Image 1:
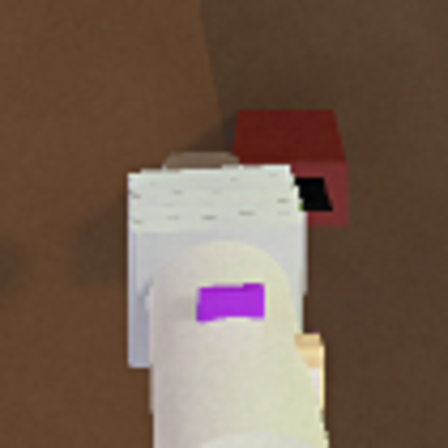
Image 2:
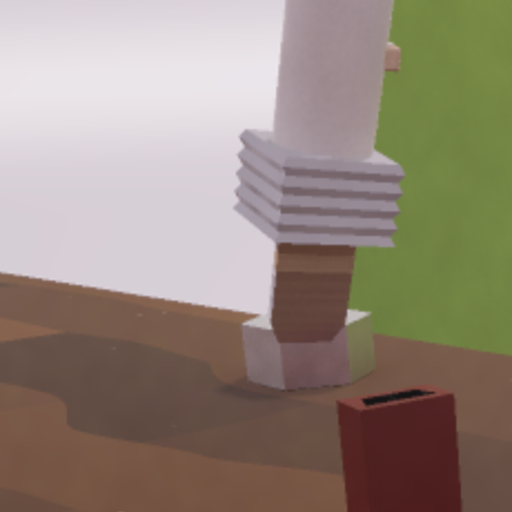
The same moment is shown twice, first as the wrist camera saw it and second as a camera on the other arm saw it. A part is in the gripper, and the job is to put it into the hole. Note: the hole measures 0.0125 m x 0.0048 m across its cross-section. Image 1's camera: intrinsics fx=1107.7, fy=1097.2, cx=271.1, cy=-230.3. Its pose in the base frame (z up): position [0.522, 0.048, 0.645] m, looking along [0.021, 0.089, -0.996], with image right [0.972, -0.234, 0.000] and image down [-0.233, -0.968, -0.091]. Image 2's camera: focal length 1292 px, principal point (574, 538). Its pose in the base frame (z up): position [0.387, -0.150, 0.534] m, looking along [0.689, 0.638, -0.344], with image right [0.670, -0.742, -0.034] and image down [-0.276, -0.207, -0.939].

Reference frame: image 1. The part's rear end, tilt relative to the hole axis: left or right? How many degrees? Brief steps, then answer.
Tip at (198, 163)
30 mm back along its center line: (219, 301)
If it were straight, that would be at (180, 240)
The difference has a component of 39.1 px right
At about 9.64 px/mm, that's 39.1 / 9.64 = 4.1 mm
Its rear end leans asin(4.1 / 30) = 8° that way, so its tip points left
Answer: right, 8°
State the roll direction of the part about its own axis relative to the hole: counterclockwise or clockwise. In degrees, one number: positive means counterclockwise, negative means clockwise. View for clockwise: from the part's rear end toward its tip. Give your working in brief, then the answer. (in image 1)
Across its tip, its midline runs from (166, 165) to (231, 162)
Matched to the hole, that would run from (166, 165) to (231, 162)
So it's rolled about 0°
Answer: 0
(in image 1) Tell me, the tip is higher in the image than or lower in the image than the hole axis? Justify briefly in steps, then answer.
Tip at (198, 163), hole at (288, 194)
Gap along the axis ≈ 9.8 mm
Pushed straight in, it lands at (203, 145)
Its miss has a component of 49.6 px up in the image
Scale that way ≈ 7.33 px/mm
Offset = 49.6 / 7.33 = 6.8 mm
Answer: higher
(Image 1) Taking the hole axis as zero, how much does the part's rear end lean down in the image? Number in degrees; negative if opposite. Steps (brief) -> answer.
Tip at (198, 163)
30 mm back along its center line: (219, 301)
If it were straight, that would be at (180, 240)
The difference has a component of 65.0 px down in the image
At about 9.9 px/mm, that's 65.0 / 9.9 = 6.6 mm
Its rear end leans asin(6.6 / 30) = 13° that way, so its tip points up in the image
Answer: 13
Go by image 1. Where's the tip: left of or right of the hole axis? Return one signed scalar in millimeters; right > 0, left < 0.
-11.9
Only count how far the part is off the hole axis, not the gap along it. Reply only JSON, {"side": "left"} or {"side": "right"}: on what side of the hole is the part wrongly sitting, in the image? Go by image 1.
{"side": "left"}
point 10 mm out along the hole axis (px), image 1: (289, 217)
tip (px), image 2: (300, 338)
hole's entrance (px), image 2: (395, 396)
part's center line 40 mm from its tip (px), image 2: (332, 67)
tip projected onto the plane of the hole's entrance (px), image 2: (307, 401)
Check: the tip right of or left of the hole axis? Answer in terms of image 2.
left
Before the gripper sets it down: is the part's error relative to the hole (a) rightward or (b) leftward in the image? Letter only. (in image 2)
b
